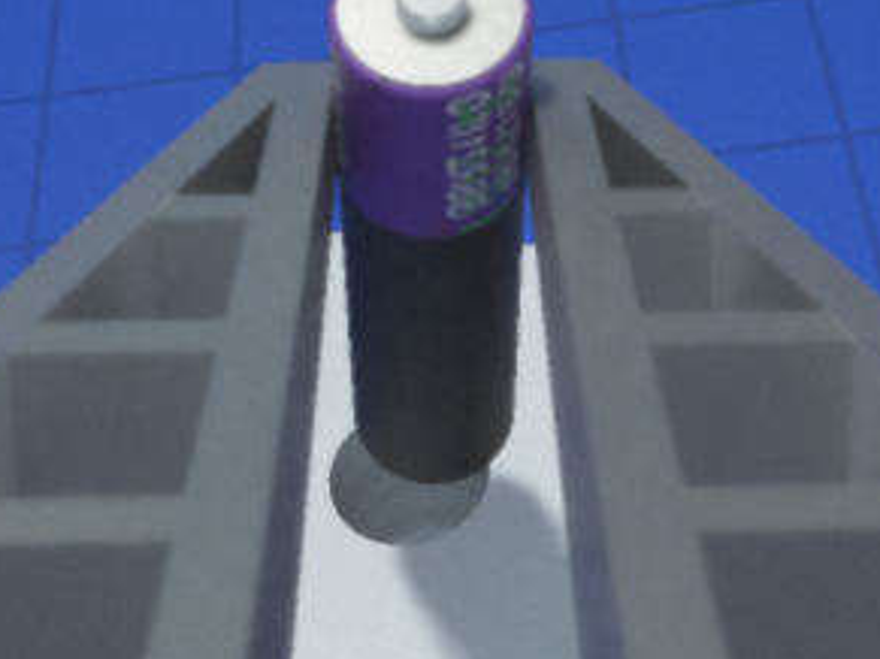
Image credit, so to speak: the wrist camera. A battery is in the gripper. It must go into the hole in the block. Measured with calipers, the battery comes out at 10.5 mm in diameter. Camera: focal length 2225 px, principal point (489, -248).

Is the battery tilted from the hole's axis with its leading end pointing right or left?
left
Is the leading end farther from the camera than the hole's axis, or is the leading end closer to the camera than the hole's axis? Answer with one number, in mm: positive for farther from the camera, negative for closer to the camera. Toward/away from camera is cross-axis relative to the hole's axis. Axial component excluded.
-3.0
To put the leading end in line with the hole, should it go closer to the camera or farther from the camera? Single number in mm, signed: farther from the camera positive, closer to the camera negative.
3.0
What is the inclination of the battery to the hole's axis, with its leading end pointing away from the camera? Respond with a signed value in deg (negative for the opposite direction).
11
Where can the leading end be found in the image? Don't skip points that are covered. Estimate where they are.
(434, 410)
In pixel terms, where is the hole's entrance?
(409, 472)
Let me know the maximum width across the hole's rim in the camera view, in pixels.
163 px
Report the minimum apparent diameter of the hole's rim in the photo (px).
137 px
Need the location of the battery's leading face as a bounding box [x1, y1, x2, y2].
[356, 339, 511, 484]
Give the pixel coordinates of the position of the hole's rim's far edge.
(395, 407)
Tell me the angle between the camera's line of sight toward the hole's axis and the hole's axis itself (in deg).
35°
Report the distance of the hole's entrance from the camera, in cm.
16.1 cm
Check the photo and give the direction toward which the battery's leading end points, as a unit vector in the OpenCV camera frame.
[-0.01, 0.68, 0.73]
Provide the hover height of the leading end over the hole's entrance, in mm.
10.2 mm
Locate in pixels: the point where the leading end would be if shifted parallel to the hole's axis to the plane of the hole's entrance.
(453, 501)
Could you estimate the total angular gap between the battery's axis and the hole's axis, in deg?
12°
